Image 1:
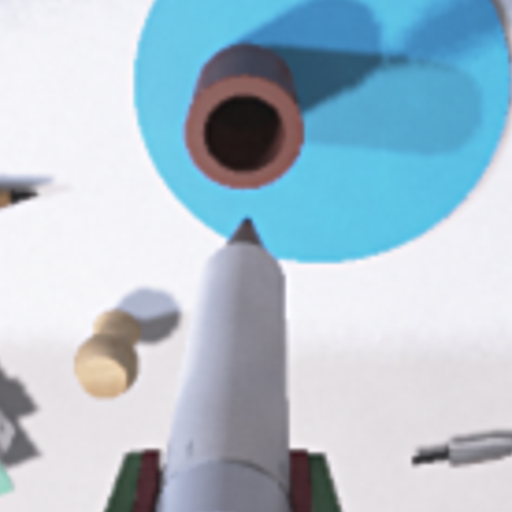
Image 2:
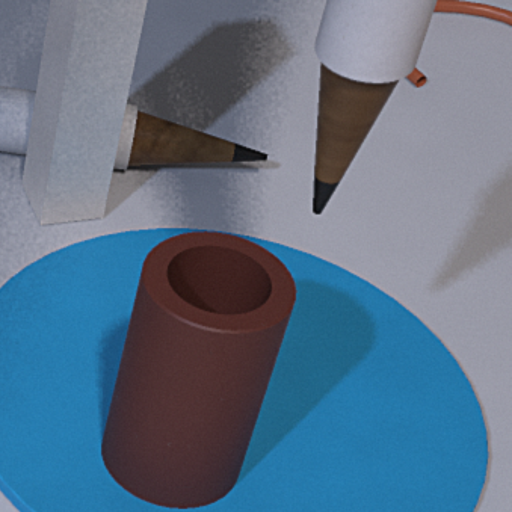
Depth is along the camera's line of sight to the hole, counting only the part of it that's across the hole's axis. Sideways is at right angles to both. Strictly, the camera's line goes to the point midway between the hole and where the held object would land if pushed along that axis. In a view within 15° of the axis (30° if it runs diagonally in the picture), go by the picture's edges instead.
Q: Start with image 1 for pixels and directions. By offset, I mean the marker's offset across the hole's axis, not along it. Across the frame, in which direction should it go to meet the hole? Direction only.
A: left
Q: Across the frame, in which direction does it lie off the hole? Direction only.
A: right
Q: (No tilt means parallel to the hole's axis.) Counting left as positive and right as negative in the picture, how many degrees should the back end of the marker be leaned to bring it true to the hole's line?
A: -1.6°
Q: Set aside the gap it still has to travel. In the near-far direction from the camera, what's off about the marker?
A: It's too far from the camera.
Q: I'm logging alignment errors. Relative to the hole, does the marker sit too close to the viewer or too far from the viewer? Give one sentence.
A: It sits too far from the viewer.
